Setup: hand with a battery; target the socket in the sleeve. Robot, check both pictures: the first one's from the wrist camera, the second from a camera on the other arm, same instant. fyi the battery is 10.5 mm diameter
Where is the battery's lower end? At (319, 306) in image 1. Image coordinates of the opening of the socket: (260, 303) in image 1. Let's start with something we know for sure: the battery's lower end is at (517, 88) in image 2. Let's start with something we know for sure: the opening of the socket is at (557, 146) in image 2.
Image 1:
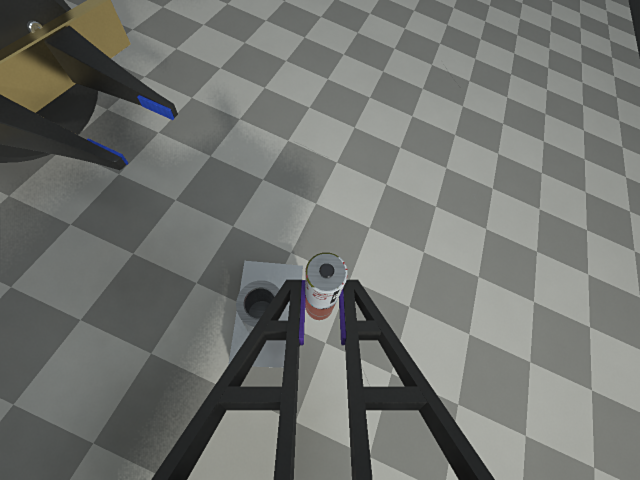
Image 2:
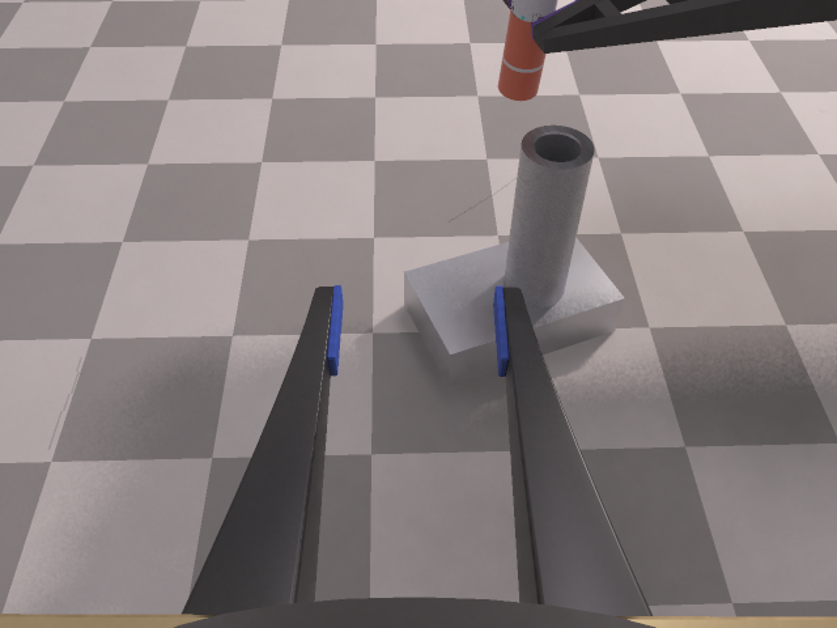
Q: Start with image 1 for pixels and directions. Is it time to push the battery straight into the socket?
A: No. Swing the battery's upper end 7° right, pivoting on its bottom. Move the battery 22.4 mm left and 1.1 mm up in the image. Then push it straight in.
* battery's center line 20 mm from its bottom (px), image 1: (321, 294)
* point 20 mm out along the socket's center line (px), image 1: (258, 290)
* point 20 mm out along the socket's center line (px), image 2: (570, 73)
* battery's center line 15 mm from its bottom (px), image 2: (527, 38)
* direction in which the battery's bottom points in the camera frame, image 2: [-0.05, 0.58, 0.81]
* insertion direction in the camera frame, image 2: [-0.01, 0.66, 0.75]
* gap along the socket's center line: 2.8 mm
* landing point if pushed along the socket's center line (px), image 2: (516, 98)
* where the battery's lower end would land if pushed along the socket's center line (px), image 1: (318, 307)
